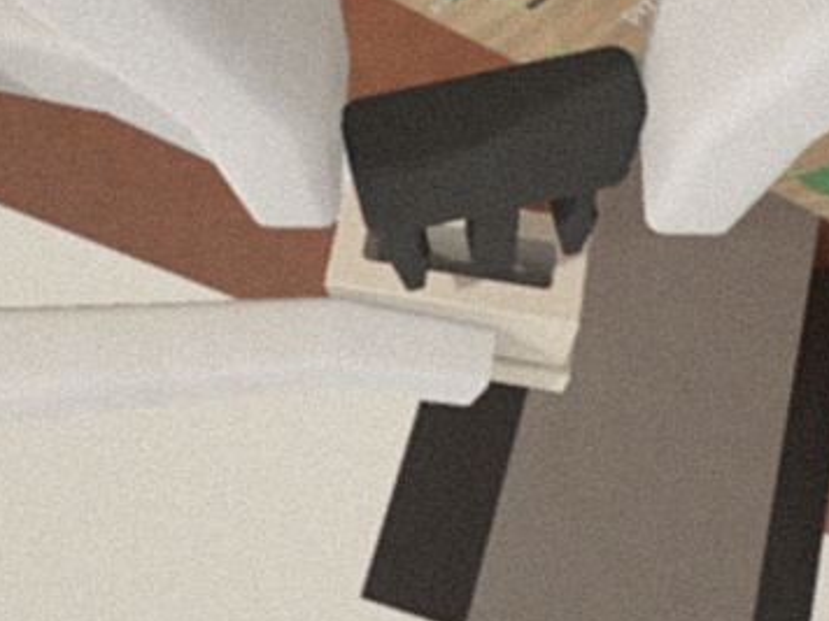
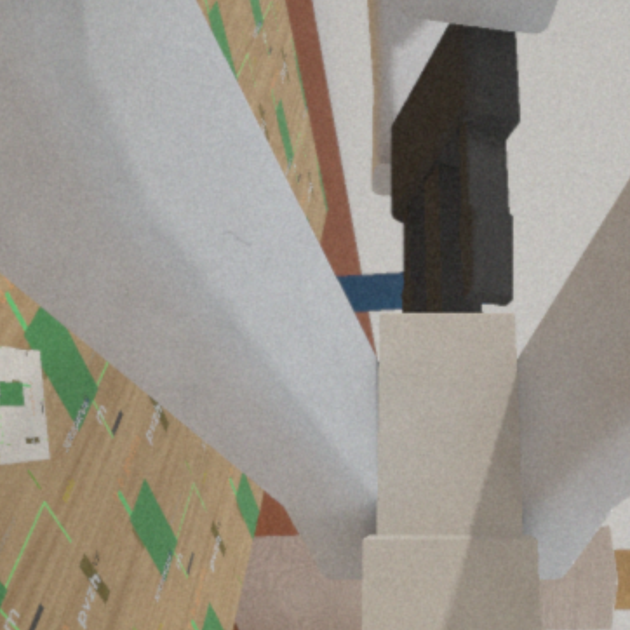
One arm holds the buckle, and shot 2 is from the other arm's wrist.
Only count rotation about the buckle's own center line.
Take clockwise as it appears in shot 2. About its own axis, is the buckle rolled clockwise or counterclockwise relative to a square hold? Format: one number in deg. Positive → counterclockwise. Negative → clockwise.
-14
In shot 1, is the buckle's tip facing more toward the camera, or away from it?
Away
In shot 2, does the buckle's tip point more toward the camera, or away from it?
Toward
